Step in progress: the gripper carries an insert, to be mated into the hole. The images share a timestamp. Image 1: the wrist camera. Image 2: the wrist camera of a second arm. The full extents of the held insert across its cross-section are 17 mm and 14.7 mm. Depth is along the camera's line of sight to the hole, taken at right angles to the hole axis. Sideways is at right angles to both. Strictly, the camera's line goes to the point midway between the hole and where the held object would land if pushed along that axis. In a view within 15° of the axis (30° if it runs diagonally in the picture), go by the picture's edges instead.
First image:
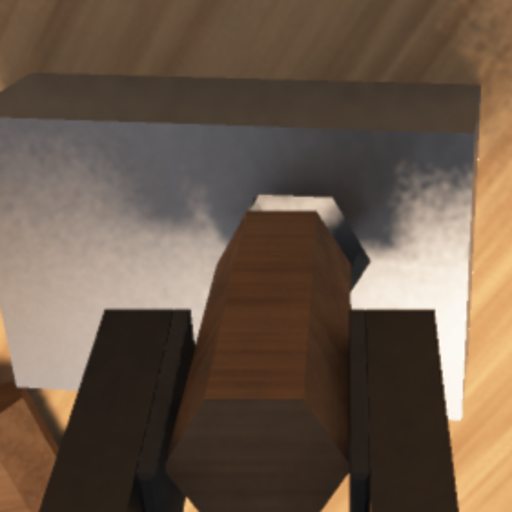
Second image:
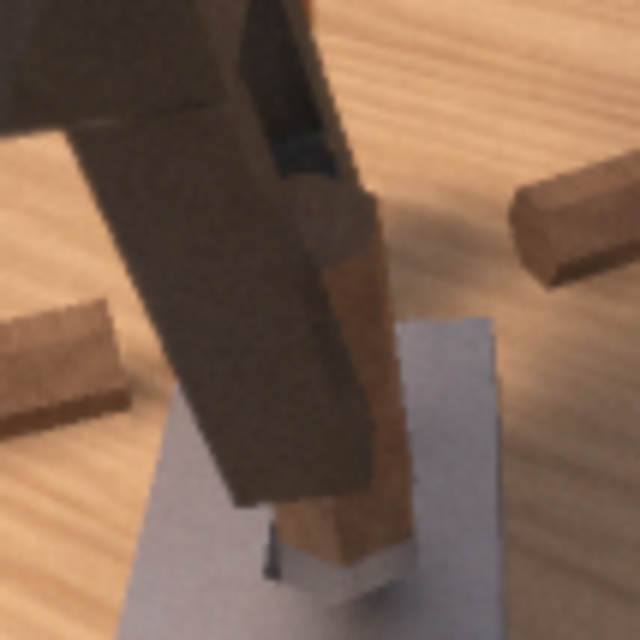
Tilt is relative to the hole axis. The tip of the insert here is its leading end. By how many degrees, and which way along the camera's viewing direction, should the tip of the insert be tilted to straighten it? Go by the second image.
9° toward the camera

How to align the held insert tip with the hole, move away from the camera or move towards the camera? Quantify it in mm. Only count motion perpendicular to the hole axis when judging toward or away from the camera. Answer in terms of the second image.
Towards, 0.6 mm

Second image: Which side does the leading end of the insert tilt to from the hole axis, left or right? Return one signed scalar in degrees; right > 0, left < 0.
1
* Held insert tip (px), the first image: (283, 264)
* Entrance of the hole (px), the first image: (296, 257)
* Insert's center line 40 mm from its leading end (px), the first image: (259, 455)
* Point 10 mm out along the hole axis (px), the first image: (280, 292)
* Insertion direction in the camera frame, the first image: [0.16, -0.47, 0.87]
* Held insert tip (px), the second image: (347, 509)
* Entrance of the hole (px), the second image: (342, 543)
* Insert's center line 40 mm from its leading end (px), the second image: (302, 239)
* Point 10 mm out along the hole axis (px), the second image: (332, 474)
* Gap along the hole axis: 4.3 mm
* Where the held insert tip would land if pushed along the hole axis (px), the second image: (351, 538)
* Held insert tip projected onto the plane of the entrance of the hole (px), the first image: (290, 249)

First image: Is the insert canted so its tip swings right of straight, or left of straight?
Left

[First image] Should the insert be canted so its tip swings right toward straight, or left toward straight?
Right

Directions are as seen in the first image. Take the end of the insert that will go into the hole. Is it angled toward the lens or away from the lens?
Away from the lens
